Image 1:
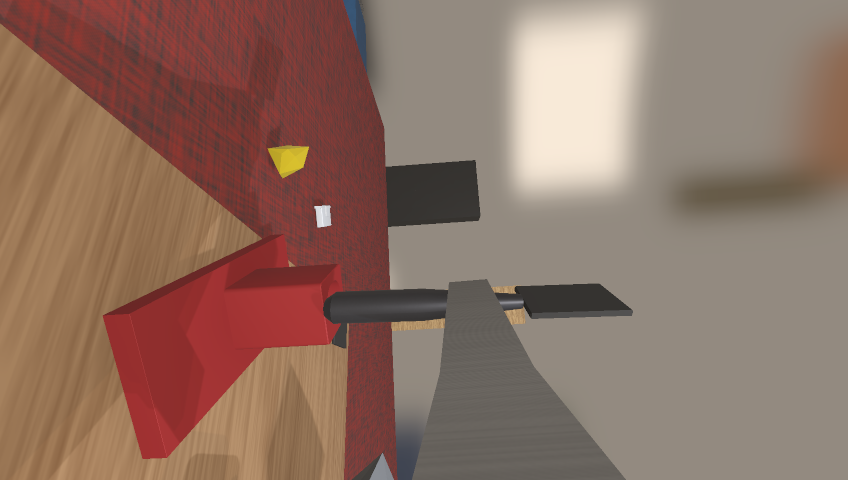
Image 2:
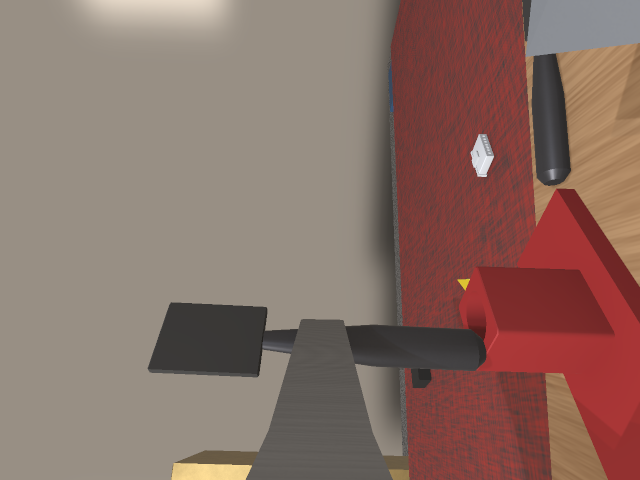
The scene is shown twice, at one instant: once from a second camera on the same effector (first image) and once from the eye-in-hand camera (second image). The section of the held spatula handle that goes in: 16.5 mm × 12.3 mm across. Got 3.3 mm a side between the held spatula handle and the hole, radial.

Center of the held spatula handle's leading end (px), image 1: [326, 307]
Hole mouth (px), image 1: [334, 301]
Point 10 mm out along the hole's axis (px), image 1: [355, 300]
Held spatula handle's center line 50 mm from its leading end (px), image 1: [439, 303]
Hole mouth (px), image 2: [475, 317]
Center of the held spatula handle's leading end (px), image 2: [481, 350]
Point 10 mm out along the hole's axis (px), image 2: [451, 317]
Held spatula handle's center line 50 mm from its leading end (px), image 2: [354, 344]
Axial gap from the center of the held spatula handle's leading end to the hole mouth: 0.2 mm
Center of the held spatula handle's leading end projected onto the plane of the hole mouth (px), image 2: [482, 350]
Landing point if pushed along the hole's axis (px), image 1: [326, 307]
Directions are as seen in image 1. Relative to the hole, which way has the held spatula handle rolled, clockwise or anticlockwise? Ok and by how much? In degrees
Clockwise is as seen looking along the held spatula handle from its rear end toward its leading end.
Anticlockwise, 1°
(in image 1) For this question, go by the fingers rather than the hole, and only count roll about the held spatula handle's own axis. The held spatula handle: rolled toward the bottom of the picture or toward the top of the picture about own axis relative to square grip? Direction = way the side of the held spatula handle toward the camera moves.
Up
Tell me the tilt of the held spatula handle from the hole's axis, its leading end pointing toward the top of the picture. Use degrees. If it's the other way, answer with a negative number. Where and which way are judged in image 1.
1
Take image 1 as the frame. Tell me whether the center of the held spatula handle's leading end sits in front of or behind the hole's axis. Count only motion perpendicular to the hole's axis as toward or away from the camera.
In front
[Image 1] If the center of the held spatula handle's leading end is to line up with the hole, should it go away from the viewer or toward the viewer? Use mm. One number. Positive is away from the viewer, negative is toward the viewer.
13.5
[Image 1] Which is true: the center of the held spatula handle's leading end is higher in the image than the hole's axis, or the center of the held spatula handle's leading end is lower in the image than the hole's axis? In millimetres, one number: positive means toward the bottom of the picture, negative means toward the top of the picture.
2.6
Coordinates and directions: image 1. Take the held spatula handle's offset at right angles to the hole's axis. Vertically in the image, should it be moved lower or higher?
Higher
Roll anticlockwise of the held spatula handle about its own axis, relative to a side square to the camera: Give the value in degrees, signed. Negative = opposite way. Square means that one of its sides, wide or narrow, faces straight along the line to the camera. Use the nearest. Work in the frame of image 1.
23
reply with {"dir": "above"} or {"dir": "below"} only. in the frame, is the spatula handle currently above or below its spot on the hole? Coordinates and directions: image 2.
{"dir": "below"}
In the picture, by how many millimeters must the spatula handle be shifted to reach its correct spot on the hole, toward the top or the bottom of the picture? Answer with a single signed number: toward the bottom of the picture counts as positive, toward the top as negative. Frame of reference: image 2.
-12.7 mm
